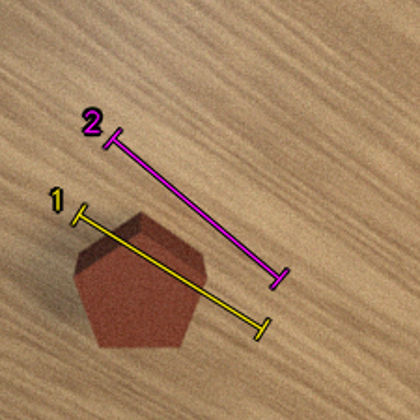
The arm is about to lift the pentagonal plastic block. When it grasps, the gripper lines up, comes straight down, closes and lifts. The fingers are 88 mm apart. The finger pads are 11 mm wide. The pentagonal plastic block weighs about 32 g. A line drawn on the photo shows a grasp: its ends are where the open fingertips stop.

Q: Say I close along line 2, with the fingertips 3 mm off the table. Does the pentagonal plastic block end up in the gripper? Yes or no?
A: No
